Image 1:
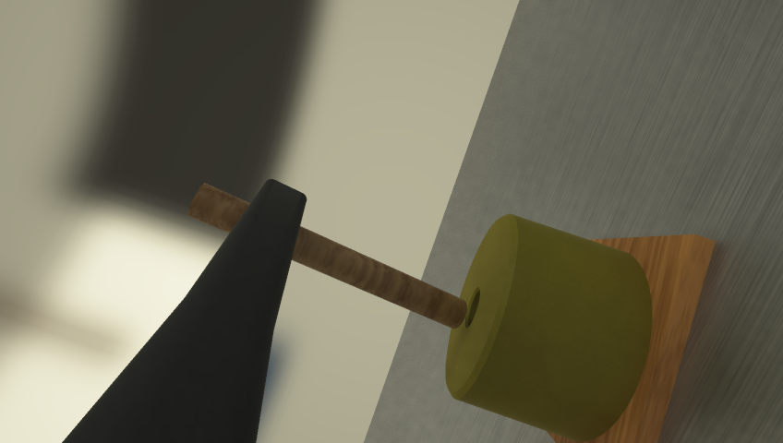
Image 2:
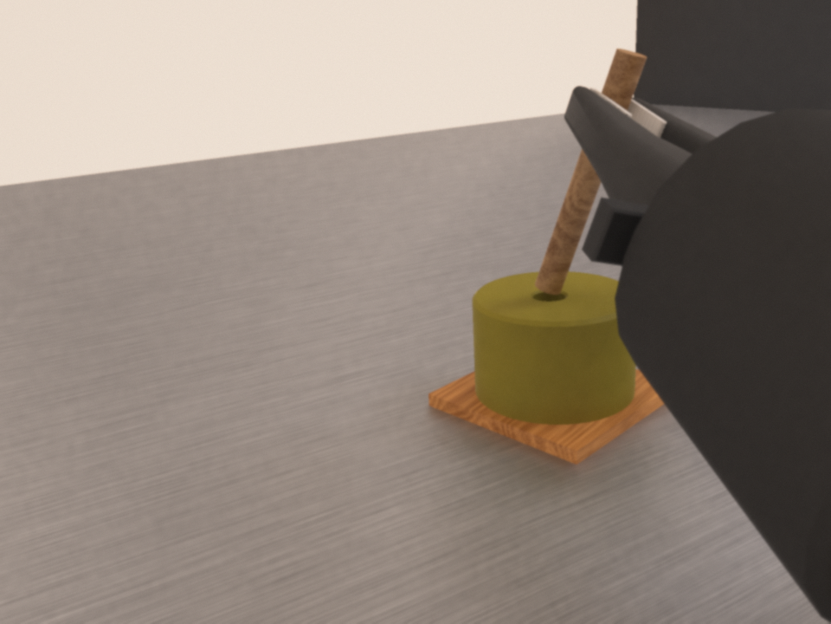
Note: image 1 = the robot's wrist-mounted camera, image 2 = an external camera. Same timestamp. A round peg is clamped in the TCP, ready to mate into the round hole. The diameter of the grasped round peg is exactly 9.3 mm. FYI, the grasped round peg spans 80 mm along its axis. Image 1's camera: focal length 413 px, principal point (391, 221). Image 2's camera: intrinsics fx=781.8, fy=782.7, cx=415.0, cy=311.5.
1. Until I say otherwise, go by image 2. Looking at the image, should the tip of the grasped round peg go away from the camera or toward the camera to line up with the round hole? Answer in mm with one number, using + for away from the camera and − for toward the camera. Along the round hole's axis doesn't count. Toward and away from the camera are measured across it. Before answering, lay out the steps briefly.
Image 2: leading end at (547, 287), round hole at (549, 295)
Image 1: leading end at (457, 314), round hole at (472, 307)
Let g be the gap along the axis, d the offset away from image 2's camera, and s the offset to the right in image 2
s ≈ -0.5 mm
In image 2 it looks 2.5 mm out along the axis: 0.95 g + 0.32 d = 2.5
In image 1 it looks 3.3 mm across the axis (down is positive): -0.85 d - 0.53 s = 3.3
Solving: g = 3.8 mm, d = -3.6 mm
Answer: 3.6
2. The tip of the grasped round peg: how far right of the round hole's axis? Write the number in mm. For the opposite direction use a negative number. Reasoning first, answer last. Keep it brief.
Leading end at (547, 287), round hole at (549, 295)
Gap along the axis ≈ 3.9 mm
Pushed straight in, it lands at (547, 298)
Its miss has a component of 1.4 px left
Scale that way ≈ 2.91 px/mm
Offset = 1.4 / 2.91 = 0.5 mm
Answer: -0.5
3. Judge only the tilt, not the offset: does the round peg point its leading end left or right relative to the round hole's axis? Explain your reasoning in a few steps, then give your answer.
Leading end at (547, 287)
50 mm back along its center line: (597, 149)
If it were straight, that would be at (547, 140)
The difference has a component of 49.2 px right
At about 3.19 px/mm, that's 49.2 / 3.19 = 15.4 mm
Its back end leans asin(15.4 / 50) = 18° that way, so its leading end points left
Answer: left
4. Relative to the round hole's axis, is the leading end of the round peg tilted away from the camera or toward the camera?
away
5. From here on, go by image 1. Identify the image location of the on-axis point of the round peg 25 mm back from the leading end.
(386, 282)
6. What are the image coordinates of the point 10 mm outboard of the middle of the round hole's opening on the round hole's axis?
(441, 296)
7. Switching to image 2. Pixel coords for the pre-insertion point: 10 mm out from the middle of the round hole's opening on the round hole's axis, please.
(549, 267)
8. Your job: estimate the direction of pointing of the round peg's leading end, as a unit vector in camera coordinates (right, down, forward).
[-0.23, 0.86, 0.46]
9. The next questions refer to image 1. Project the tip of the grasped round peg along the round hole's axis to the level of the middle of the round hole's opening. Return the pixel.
(470, 318)
